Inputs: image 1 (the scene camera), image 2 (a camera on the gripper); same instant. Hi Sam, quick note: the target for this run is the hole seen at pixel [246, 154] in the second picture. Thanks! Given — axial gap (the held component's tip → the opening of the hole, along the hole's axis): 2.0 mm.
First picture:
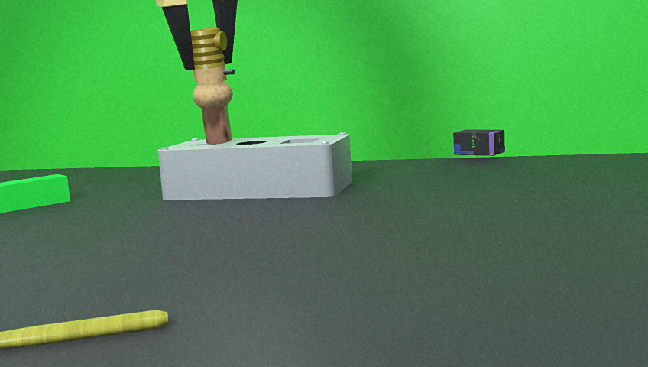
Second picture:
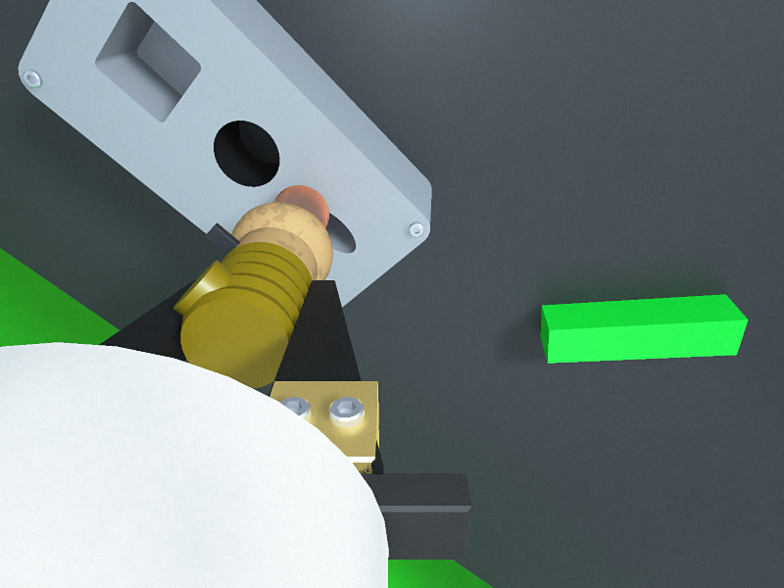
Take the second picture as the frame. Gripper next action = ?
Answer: Tilt the held component's rear end 5 deg to the left and 5 deg toward the bottom of the picture, pivoting on its tip. Move the held component 17.6 mm to the left and 19.6 mm toward the top of the picture. Then slide it straight in.
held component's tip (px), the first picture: [219, 141]
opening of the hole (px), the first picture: [251, 142]
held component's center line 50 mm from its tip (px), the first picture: [210, 75]
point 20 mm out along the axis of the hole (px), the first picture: [249, 116]
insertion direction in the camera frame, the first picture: [0.07, 0.98, 0.16]
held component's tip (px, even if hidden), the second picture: [301, 212]
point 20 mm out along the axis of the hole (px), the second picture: [225, 175]
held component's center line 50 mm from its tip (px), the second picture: [271, 274]
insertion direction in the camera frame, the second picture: [0.08, -0.55, 0.83]
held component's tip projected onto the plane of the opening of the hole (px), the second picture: [303, 209]
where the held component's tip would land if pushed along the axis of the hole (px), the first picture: [219, 143]
